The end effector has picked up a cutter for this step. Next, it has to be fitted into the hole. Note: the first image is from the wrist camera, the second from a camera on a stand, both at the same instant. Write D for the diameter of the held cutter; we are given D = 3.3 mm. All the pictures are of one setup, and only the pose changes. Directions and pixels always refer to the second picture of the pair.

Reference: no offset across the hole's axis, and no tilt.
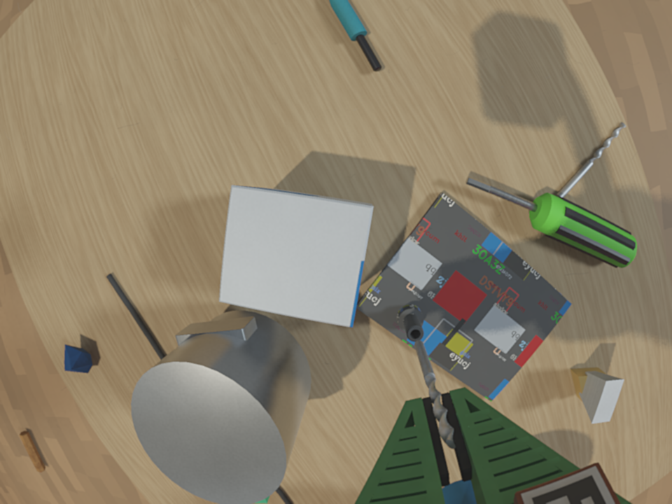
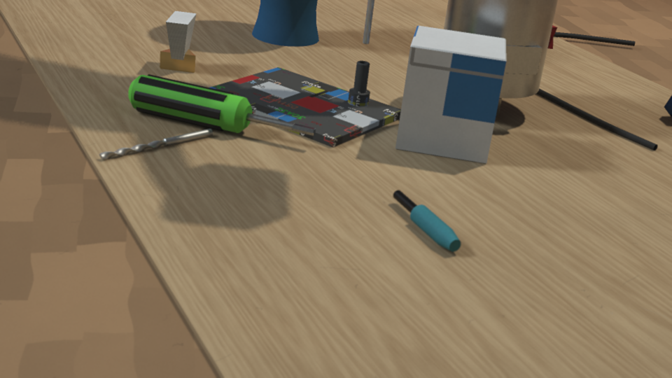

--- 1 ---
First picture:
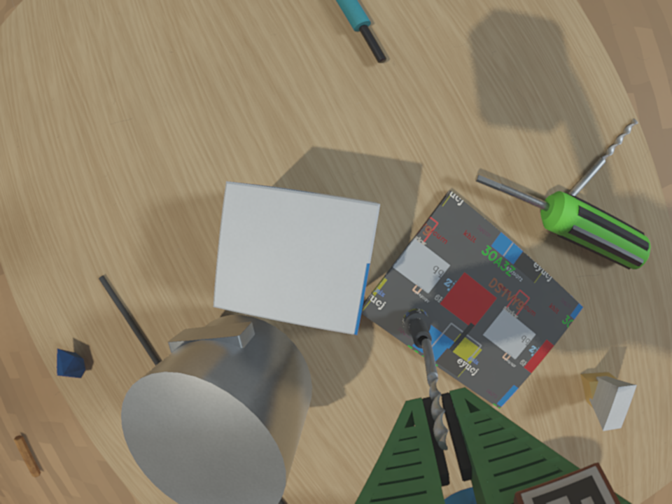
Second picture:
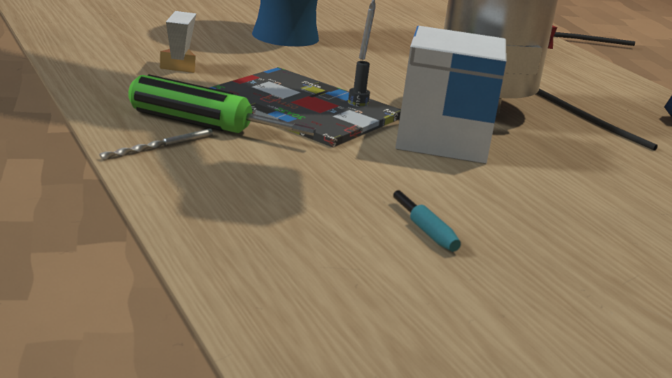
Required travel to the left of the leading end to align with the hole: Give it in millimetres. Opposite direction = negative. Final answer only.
-1.0

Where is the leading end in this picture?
(361, 58)
